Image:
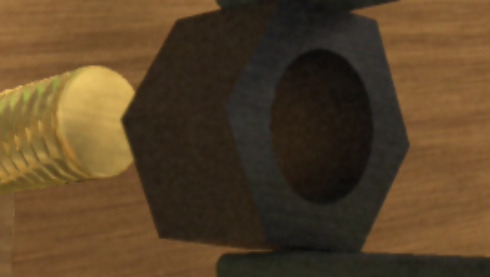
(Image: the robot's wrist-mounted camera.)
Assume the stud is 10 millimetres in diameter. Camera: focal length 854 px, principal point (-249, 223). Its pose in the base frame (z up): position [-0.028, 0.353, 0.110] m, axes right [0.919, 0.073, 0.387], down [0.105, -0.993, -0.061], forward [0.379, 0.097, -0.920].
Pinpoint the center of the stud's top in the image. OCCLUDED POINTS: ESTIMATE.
(104, 120)
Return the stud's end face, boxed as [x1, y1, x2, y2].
[60, 64, 146, 176]
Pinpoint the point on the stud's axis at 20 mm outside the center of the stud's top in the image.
(346, 66)
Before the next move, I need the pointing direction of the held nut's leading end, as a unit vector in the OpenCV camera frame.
[-0.39, -0.01, 0.92]
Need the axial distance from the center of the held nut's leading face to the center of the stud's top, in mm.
9
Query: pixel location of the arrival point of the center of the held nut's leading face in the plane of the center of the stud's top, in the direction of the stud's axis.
(112, 154)
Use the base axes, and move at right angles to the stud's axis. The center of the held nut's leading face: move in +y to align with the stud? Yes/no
Yes
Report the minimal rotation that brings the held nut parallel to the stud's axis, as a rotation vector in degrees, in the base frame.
[-4, 0, 0]
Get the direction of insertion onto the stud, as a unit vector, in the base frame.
[0.00, 0.00, -1.00]
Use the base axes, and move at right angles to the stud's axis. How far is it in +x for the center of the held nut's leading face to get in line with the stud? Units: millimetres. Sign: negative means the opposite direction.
-1
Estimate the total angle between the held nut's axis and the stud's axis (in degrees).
4
